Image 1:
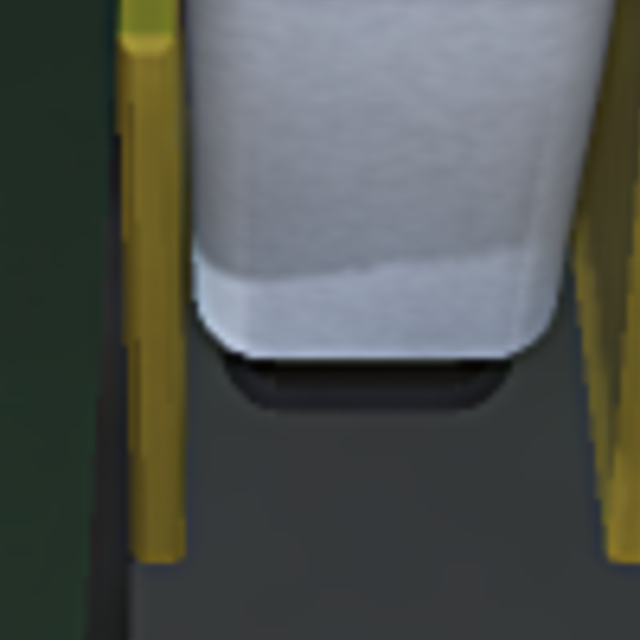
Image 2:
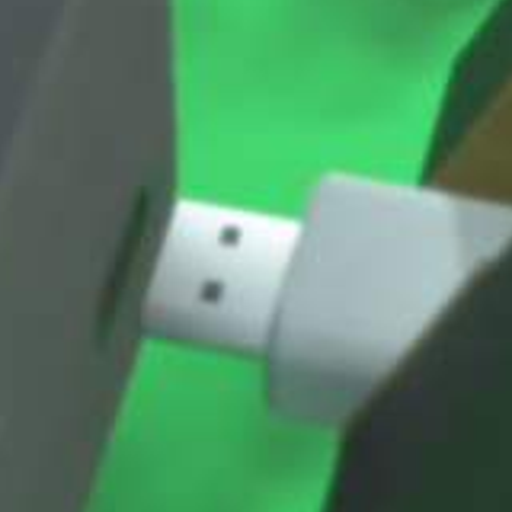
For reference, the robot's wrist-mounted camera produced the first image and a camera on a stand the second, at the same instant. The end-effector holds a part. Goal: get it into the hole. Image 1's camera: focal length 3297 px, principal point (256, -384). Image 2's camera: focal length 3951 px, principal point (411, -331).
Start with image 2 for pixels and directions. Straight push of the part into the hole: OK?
Yes. It's lined up and straight, so push it straight in.
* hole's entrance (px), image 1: (367, 348)
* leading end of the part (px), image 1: (368, 327)
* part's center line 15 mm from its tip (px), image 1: (382, 153)
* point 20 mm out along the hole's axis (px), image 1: (385, 113)
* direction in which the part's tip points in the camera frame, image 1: [0.00, 0.55, 0.84]
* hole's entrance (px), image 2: (123, 258)
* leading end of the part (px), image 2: (157, 266)
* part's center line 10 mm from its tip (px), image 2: (350, 304)
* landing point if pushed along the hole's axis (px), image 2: (123, 259)
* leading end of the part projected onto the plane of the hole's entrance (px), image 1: (367, 346)
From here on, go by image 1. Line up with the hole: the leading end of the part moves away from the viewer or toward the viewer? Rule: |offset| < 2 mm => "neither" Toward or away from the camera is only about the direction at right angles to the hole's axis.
neither
